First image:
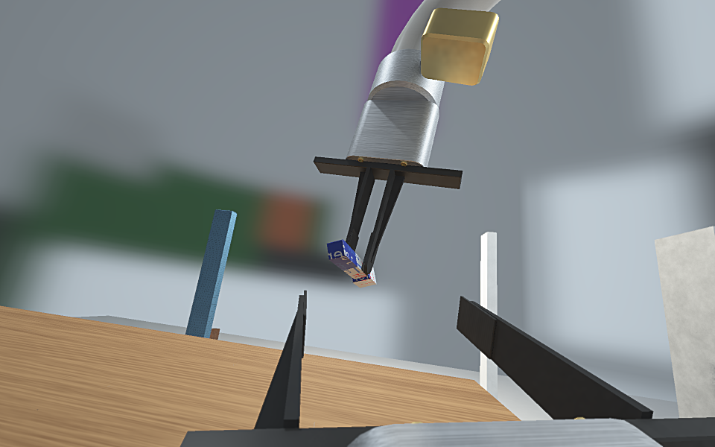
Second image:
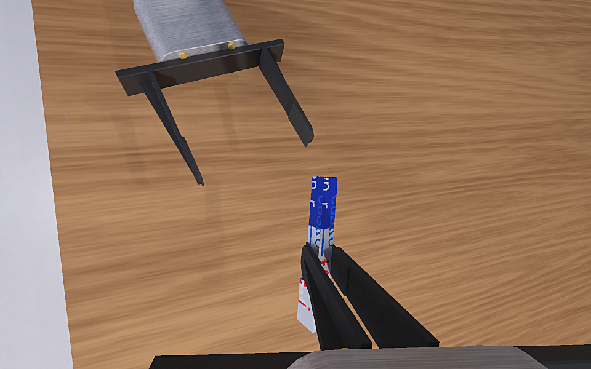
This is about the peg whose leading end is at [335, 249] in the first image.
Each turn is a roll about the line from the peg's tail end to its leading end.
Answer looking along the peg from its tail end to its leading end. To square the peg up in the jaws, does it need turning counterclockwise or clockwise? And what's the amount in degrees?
26° counterclockwise
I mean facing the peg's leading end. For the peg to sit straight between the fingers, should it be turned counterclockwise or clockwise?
clockwise
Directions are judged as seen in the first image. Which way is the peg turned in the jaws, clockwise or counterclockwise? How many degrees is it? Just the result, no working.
26° counterclockwise
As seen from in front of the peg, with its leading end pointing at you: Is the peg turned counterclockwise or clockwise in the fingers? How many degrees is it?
26° counterclockwise
